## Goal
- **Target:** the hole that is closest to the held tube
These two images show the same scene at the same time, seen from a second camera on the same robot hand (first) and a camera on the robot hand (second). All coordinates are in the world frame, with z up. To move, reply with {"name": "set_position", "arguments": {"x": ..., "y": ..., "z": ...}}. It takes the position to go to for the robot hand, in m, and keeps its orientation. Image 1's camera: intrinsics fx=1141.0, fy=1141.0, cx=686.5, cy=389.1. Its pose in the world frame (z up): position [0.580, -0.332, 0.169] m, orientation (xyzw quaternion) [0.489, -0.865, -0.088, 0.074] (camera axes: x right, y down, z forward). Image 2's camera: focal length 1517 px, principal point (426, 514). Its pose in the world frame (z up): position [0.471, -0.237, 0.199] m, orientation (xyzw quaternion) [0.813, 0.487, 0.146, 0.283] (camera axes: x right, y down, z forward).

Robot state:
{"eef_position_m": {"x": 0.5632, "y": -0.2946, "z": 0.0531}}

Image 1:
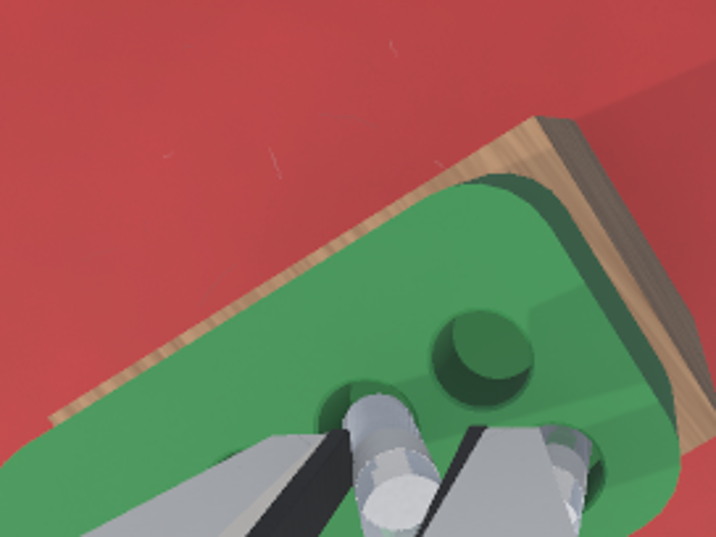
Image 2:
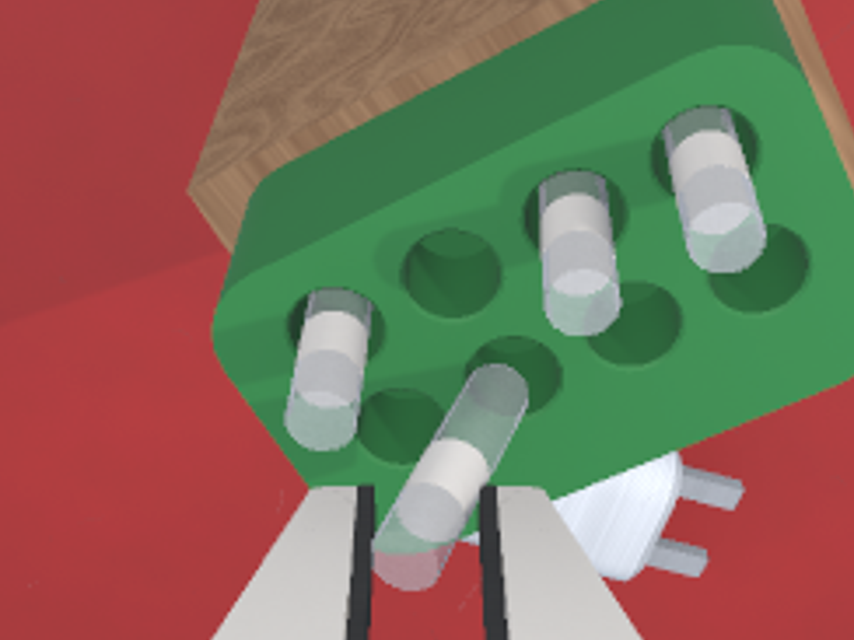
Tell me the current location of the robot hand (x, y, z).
{"x": 0.5632, "y": -0.2946, "z": 0.0531}

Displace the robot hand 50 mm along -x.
{"name": "set_position", "arguments": {"x": 0.5132, "y": -0.2946, "z": 0.0531}}

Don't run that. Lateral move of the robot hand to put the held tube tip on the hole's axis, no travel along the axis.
{"name": "set_position", "arguments": {"x": 0.5634, "y": -0.2927, "z": 0.0531}}
